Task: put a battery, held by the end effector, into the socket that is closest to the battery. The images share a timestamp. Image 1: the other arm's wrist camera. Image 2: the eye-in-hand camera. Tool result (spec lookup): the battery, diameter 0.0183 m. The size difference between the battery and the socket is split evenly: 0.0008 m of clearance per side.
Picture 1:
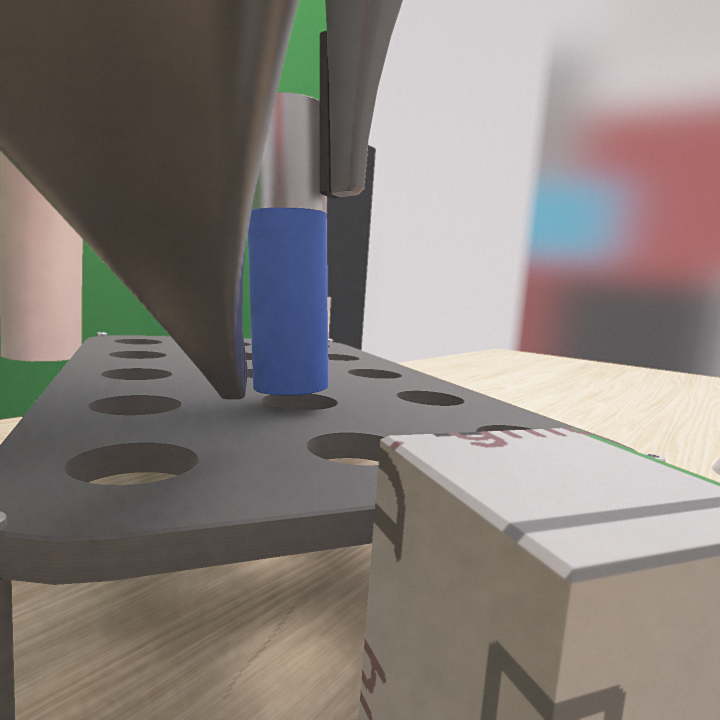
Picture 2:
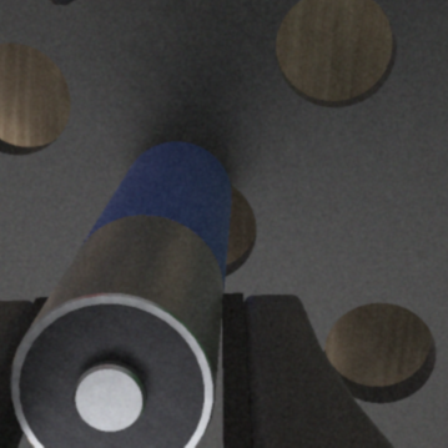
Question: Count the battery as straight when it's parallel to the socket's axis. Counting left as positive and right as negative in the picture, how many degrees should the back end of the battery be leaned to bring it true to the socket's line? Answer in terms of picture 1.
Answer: -4°
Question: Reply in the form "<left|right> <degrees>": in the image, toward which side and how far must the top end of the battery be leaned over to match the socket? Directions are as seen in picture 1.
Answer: right 4
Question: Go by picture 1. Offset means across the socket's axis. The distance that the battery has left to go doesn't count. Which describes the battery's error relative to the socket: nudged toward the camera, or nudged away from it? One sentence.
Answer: It's nudged toward the camera.
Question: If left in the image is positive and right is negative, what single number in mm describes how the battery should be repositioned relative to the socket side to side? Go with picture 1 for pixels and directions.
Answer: -2 mm
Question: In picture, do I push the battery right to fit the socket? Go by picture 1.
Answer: Yes
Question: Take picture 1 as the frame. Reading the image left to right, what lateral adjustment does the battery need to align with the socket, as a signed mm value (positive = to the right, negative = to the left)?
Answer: +2 mm
